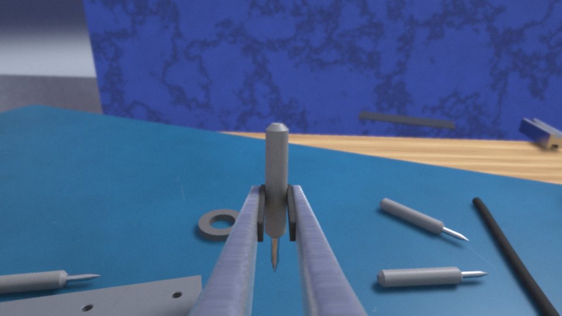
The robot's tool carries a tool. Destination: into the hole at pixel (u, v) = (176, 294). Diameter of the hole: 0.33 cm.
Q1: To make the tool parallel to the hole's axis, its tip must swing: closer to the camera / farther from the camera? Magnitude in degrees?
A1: Farther, 2 degrees

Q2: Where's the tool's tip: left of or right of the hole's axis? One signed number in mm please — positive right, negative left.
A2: 34

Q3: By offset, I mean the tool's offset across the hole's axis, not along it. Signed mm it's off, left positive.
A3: -34 mm

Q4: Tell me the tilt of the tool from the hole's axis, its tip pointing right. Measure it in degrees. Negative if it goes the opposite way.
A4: -2

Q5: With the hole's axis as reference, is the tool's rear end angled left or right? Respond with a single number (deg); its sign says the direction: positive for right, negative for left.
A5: 2
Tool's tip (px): [274, 272]
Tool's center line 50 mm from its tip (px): [277, 129]
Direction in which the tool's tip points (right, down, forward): [-0.02, 0.97, 0.23]
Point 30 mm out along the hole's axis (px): [168, 215]
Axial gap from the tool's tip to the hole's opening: 7 mm
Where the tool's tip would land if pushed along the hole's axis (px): [274, 290]
